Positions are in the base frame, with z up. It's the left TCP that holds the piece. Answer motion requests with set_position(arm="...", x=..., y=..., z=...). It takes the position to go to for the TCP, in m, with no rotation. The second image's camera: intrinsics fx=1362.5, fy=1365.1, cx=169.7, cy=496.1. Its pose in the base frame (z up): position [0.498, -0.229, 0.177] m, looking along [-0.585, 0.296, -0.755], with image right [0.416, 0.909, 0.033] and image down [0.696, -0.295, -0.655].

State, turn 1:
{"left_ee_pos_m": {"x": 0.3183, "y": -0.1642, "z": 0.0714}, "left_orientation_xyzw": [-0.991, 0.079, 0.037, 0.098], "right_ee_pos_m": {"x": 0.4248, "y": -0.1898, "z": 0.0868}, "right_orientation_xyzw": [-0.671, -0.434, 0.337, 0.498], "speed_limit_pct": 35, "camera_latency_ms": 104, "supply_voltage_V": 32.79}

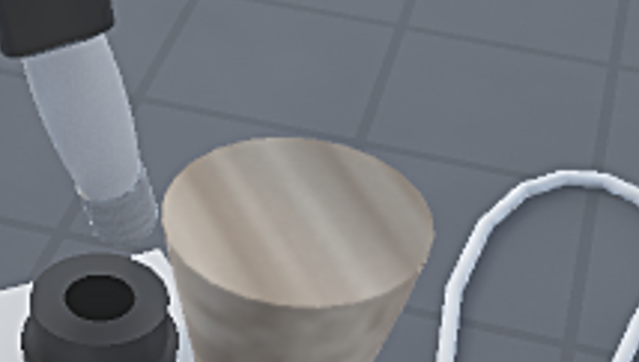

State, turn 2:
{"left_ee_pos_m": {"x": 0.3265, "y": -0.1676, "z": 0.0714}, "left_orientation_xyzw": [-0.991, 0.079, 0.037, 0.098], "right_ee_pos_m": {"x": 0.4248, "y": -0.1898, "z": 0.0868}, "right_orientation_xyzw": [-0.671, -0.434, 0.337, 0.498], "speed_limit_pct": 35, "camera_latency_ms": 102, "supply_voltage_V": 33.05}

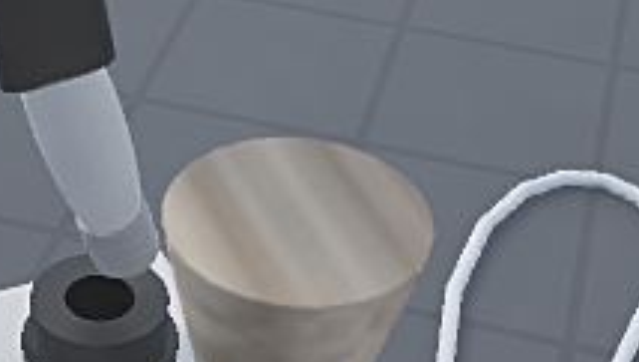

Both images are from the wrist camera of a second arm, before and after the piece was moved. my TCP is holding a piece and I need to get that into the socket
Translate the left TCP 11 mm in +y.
set_position(arm="left", x=0.3265, y=-0.1566, z=0.0714)
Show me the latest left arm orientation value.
[-0.991, 0.079, 0.037, 0.098]
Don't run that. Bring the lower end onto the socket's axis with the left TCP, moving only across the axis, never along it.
set_position(arm="left", x=0.3270, y=-0.1730, z=0.0714)
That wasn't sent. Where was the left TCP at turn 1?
{"x": 0.3183, "y": -0.1642, "z": 0.0714}
